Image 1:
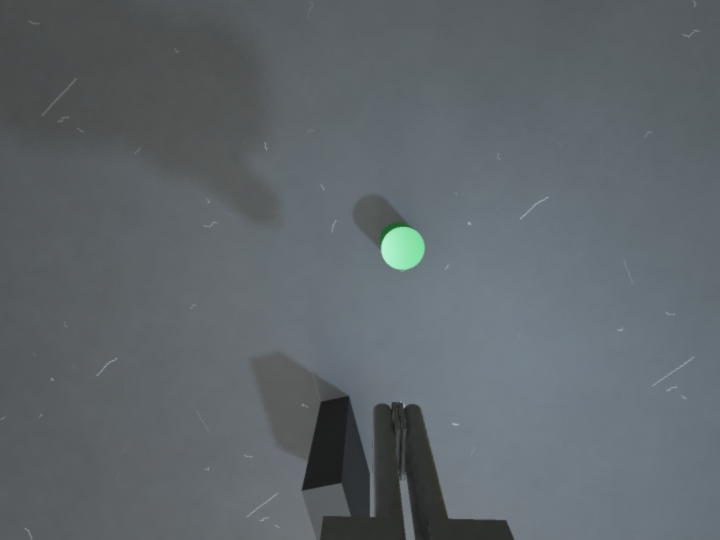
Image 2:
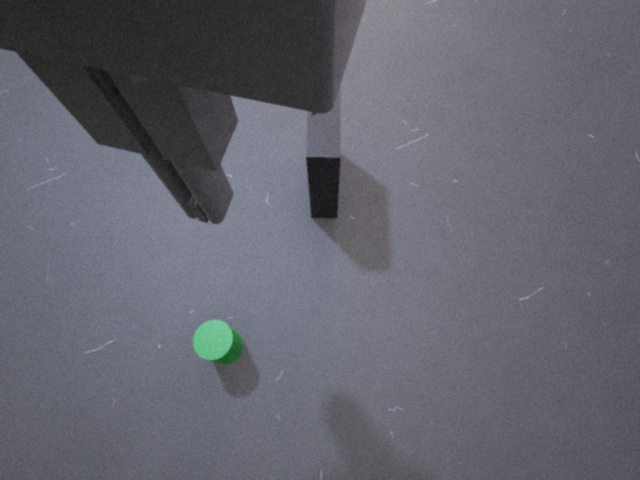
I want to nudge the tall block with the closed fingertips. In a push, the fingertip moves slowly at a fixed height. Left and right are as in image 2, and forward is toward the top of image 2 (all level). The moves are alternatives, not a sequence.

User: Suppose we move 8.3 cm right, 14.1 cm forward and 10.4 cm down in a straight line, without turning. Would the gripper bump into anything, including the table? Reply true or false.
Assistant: true

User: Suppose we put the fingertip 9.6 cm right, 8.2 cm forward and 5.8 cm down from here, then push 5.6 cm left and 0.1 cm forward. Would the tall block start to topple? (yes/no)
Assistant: yes

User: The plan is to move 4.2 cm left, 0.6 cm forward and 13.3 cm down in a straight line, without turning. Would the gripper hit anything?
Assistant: Yes
